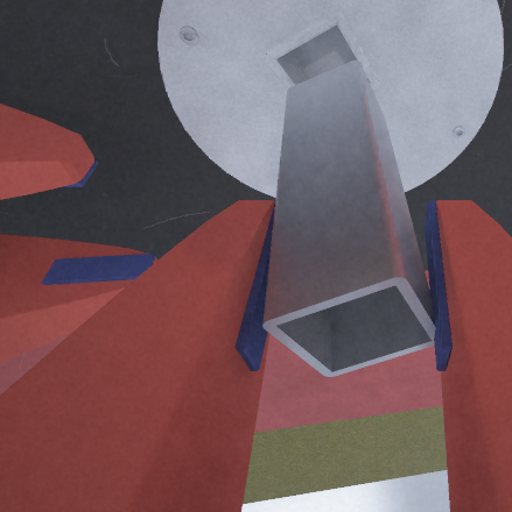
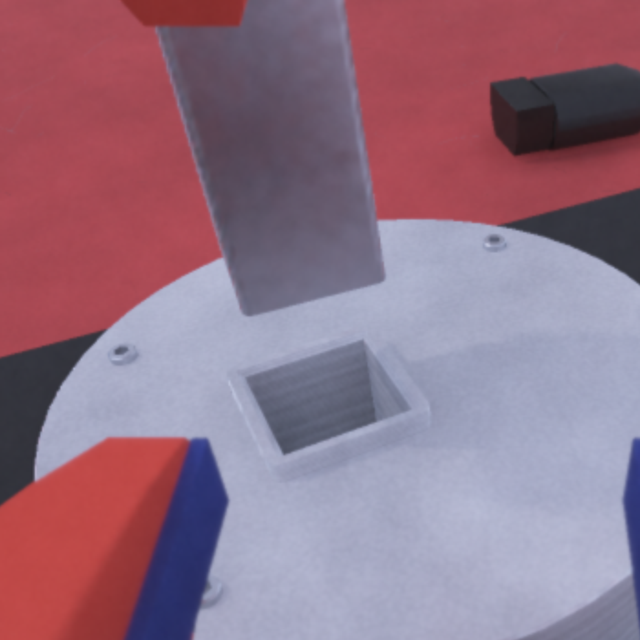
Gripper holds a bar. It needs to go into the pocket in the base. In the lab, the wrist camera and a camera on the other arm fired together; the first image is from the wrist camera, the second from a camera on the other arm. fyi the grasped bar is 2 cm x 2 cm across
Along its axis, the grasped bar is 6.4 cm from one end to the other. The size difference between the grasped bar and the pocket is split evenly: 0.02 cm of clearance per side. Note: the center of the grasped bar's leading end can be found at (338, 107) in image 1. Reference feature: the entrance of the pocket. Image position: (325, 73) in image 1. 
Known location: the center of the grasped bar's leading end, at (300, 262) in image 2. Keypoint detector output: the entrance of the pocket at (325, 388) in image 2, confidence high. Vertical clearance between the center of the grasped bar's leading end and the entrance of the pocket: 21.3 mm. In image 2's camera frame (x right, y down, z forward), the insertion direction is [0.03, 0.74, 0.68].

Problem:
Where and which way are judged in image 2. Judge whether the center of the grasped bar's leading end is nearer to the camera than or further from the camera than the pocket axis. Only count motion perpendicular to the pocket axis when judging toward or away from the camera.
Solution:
further

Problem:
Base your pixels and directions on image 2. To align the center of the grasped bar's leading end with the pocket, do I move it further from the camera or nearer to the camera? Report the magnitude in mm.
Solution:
3 mm nearer

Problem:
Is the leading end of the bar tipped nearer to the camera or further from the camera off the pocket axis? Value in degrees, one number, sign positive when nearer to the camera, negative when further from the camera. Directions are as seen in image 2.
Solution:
-1

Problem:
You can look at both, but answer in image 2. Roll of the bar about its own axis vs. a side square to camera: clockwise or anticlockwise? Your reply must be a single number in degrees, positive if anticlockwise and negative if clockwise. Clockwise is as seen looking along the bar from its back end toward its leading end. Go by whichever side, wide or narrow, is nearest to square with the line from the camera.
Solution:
6

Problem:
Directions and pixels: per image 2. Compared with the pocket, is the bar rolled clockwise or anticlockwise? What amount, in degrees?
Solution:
5° clockwise
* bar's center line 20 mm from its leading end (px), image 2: (270, 127)
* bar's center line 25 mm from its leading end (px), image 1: (344, 165)
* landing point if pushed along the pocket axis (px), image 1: (334, 70)
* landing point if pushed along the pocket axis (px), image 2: (324, 377)
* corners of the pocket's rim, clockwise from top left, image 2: (243, 372), (362, 334), (411, 405), (282, 451)

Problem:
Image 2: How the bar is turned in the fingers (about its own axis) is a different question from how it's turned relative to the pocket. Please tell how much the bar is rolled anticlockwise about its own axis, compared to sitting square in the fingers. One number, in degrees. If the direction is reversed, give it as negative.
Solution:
20
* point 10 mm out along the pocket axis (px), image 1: (326, 88)
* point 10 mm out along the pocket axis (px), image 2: (314, 337)
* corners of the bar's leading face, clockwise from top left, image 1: (284, 89), (358, 58), (387, 122), (321, 149)

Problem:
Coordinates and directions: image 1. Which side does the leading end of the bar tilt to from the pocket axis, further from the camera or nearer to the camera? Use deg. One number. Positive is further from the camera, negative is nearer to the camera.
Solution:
1

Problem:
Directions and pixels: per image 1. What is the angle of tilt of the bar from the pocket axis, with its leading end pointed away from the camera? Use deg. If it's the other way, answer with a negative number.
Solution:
1

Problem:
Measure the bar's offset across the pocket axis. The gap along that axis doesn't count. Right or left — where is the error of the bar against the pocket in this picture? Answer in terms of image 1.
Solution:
Right

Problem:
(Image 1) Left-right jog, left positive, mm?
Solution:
3 mm
